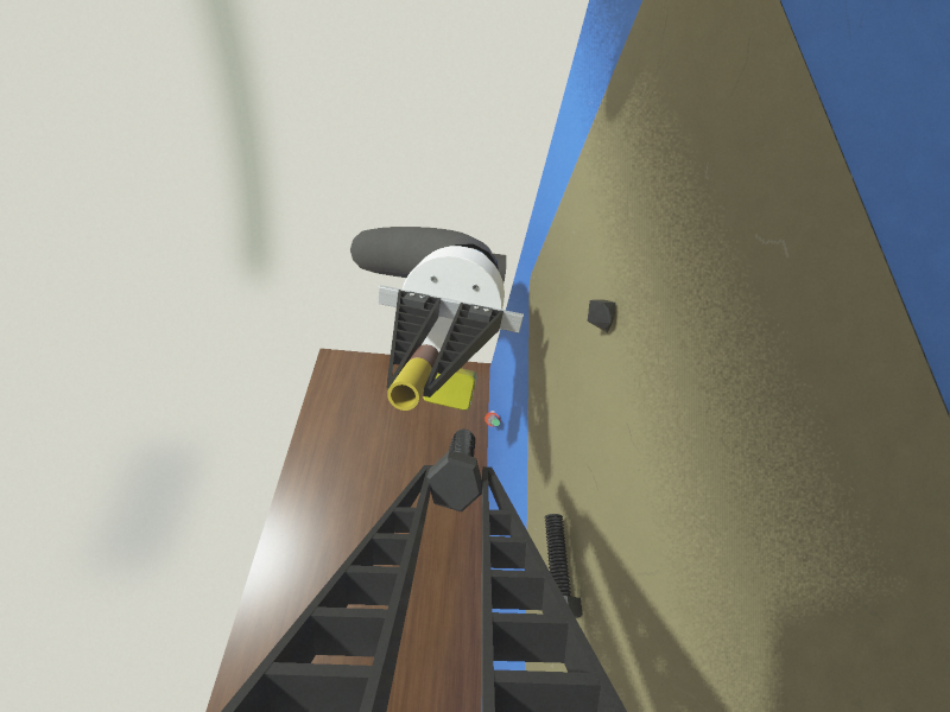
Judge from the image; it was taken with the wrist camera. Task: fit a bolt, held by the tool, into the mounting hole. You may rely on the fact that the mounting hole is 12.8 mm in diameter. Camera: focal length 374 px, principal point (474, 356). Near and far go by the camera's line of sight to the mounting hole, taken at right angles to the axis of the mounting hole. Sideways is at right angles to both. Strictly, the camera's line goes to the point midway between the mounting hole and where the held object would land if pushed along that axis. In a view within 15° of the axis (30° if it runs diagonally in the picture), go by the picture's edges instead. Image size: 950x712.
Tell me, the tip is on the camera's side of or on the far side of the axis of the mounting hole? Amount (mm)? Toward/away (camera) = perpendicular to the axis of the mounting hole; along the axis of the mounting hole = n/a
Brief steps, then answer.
Tip at (463, 439), mounting hole at (403, 396)
Gap along the axis ≈ 1.6 mm
Pushed straight in, it lands at (464, 438)
Its miss has a component of 17.1 px away from the camera
Scale that way ≈ 1.69 px/mm
Offset = 17.1 / 1.69 = 10.1 mm
=> far side, 10.1 mm
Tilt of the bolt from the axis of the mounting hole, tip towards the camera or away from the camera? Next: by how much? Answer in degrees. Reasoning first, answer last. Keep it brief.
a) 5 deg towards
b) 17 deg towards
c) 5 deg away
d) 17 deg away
If it were straight, the bolt would be seen about 35° from end-on
It's seen about 18° from end-on
Its tail end leans 35 - 18 = 17° towards the camera, so its tip points away from the camera
=> d
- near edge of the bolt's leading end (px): (468, 429)
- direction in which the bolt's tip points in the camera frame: [0.04, -0.09, 1.00]
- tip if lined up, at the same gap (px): (402, 397)
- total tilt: 16 deg
